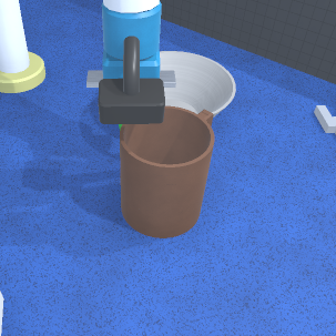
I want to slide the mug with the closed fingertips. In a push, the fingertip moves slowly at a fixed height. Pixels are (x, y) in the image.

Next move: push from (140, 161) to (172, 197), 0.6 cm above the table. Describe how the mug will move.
It slides, and turns clockwise by about 20° (seen from above).
